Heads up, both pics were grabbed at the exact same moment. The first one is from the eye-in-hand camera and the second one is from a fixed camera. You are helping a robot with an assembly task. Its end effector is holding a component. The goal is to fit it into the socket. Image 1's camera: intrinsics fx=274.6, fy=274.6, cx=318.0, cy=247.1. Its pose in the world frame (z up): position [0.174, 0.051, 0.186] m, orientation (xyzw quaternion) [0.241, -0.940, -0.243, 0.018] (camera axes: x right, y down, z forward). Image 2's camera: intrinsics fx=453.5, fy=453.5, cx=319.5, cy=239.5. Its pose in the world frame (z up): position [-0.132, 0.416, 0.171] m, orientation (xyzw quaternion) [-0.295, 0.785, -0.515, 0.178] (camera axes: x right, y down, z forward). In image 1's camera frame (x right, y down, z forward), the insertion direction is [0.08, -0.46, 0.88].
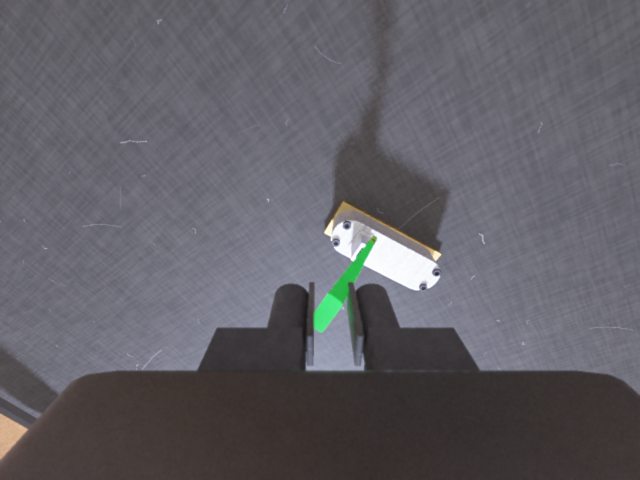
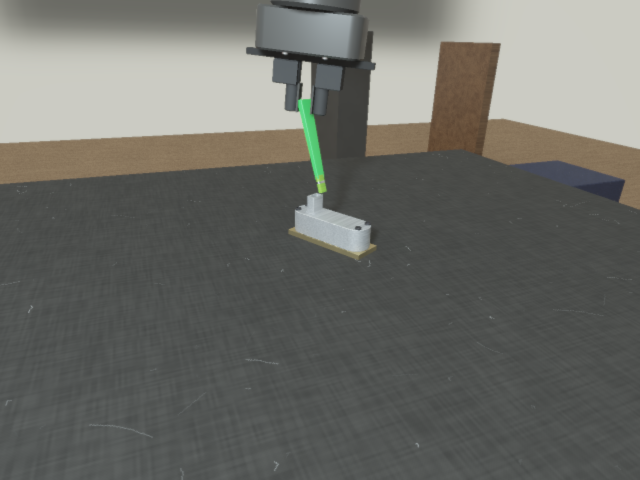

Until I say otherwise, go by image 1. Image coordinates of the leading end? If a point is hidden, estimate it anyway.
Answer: (371, 242)
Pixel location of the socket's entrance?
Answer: (361, 254)
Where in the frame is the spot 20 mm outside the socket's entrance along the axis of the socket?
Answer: (363, 272)
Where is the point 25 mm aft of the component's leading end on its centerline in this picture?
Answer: (363, 255)
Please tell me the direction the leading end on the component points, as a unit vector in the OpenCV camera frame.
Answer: [0.35, -0.28, 0.90]
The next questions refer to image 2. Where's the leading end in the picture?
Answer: (322, 192)
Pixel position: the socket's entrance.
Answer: (315, 195)
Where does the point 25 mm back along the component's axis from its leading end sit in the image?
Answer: (317, 165)
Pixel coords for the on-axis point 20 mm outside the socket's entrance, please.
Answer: (315, 174)
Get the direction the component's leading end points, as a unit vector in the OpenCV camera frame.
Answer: [0.20, 0.96, 0.18]
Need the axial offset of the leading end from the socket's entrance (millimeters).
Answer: 1
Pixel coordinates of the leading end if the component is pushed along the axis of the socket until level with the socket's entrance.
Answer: (322, 193)
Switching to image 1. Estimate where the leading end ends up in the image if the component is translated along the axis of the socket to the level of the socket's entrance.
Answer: (371, 241)
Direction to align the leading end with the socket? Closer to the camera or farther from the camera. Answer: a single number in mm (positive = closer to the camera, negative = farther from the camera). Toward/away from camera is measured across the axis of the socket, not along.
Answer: -8
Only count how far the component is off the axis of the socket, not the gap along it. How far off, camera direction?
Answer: 8 mm too close to the camera.
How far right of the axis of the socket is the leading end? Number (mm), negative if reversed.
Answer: 7
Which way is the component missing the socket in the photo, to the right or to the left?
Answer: It's missing it to the right.
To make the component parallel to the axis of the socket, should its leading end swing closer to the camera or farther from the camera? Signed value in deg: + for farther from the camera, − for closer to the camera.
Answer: -13
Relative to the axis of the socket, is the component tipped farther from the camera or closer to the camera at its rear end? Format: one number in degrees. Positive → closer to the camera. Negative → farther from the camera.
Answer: 13
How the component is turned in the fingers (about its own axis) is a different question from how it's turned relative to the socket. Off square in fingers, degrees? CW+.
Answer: +30°
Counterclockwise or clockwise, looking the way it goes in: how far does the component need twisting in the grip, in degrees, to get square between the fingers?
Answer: counterclockwise, 30 degrees
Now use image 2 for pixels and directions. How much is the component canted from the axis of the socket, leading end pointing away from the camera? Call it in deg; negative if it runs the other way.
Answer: -13
